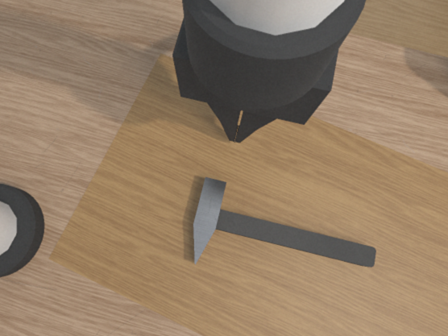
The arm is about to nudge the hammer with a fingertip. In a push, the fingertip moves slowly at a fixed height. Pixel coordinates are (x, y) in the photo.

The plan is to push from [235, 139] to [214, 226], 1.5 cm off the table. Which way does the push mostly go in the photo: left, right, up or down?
down

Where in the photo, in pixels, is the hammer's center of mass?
[217, 216]

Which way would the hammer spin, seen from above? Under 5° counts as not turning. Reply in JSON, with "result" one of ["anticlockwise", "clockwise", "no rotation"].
{"result": "no rotation"}
